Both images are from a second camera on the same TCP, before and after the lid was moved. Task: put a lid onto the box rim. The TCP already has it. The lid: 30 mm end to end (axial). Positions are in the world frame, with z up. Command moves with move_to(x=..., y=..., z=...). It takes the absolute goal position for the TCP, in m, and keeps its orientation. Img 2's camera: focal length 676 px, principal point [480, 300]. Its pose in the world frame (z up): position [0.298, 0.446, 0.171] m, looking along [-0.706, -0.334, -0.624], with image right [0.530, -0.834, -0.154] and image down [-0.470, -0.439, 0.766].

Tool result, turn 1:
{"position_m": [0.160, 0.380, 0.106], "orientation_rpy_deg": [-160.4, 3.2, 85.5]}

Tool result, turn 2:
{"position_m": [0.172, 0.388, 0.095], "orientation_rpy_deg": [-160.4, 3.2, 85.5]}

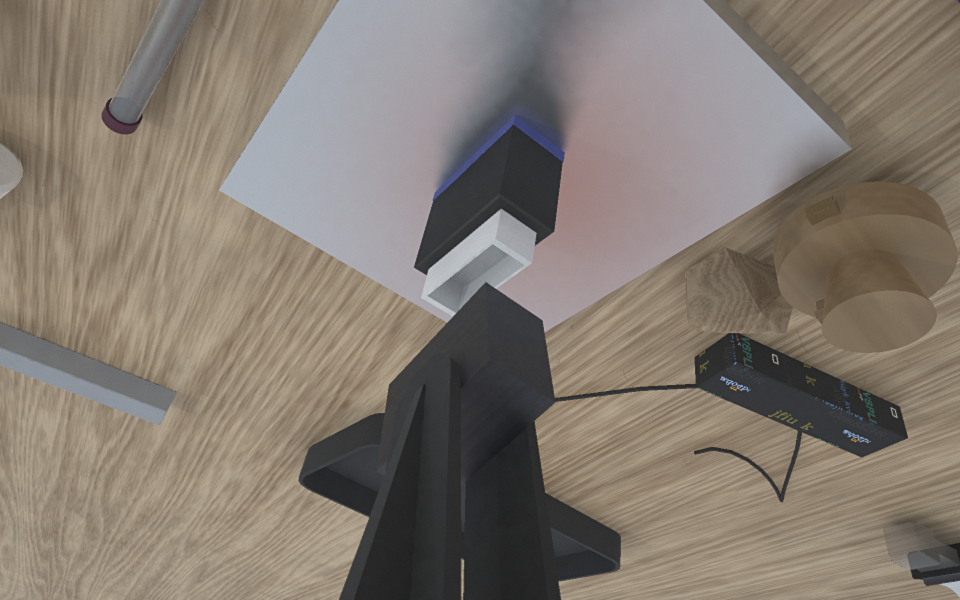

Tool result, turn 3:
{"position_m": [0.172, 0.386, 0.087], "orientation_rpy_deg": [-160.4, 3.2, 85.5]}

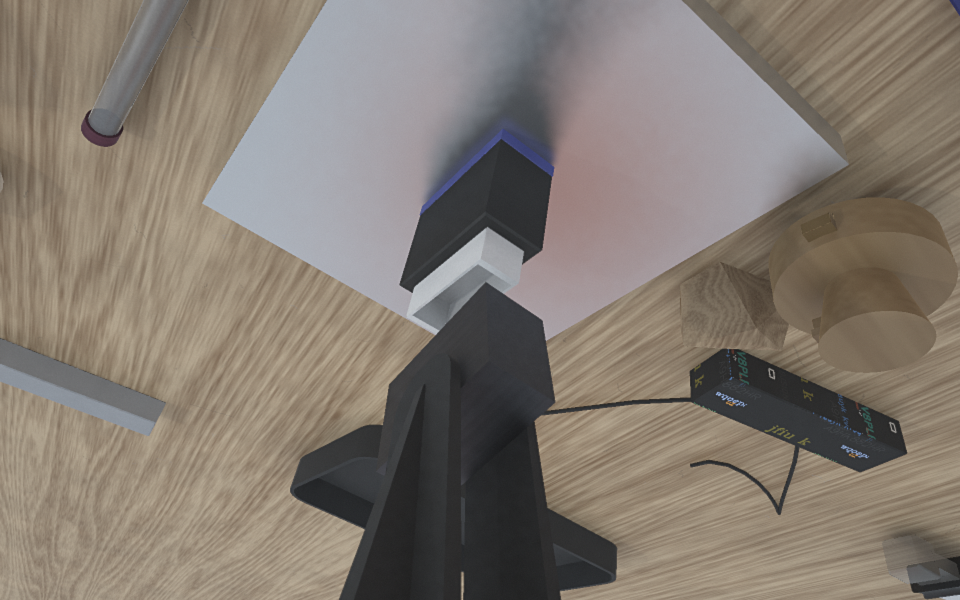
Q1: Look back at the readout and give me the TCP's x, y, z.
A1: [0.172, 0.386, 0.087]
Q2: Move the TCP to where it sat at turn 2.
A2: move_to(x=0.172, y=0.388, z=0.095)
